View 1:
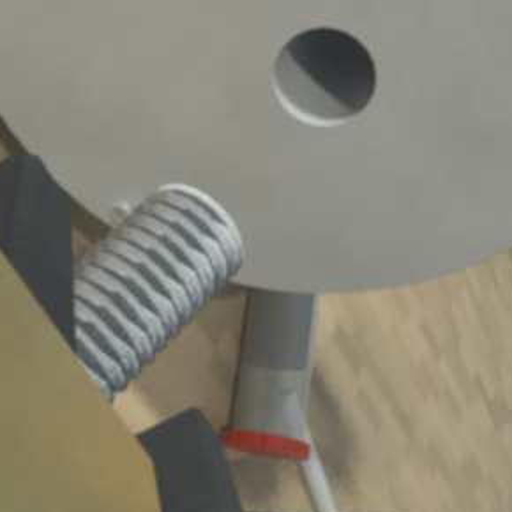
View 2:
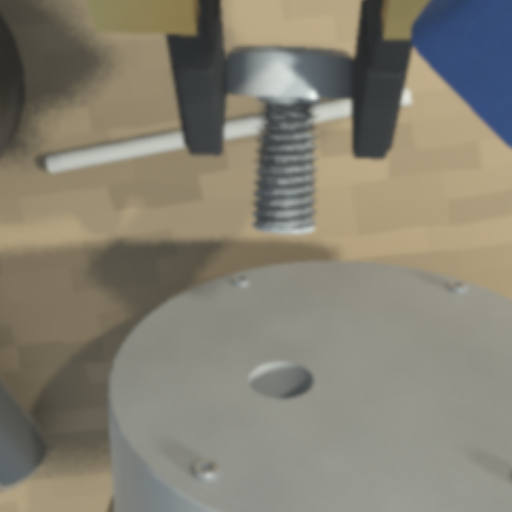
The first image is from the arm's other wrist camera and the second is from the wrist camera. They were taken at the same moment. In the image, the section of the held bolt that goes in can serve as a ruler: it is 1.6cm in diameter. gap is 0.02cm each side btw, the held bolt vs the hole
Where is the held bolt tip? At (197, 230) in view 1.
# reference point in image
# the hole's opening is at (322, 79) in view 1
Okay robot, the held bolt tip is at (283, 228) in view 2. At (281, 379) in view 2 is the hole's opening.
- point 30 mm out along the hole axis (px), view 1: (248, 185)
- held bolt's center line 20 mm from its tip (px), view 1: (100, 326)
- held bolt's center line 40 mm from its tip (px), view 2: (289, 61)
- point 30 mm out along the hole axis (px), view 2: (283, 270)
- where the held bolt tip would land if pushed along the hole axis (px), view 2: (280, 370)
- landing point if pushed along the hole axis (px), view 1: (300, 88)

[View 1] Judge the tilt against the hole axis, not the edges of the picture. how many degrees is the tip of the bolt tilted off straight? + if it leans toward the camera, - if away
+10°

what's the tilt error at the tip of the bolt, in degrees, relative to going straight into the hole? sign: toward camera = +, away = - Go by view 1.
+10°

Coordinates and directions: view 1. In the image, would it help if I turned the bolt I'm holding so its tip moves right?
No

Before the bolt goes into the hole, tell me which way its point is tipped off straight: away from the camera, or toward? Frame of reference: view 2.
Toward
